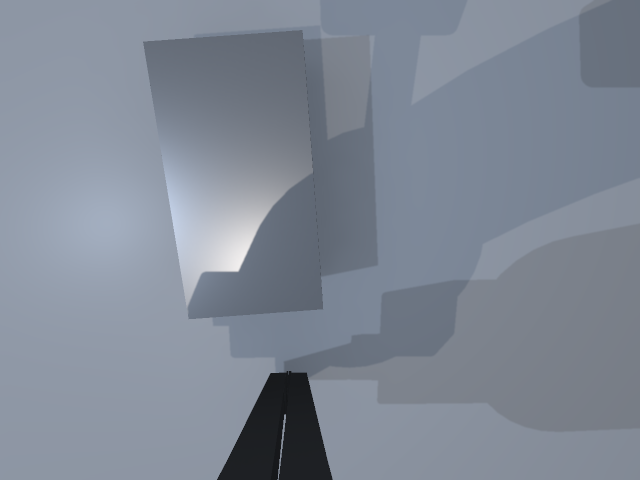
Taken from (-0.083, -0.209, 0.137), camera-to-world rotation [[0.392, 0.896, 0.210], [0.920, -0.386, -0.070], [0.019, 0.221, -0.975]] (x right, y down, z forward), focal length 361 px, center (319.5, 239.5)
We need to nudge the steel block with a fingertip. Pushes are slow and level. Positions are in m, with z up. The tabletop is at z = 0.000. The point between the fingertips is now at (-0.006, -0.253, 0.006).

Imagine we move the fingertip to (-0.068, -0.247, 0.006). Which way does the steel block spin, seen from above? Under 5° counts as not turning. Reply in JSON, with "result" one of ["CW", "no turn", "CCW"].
{"result": "CW"}
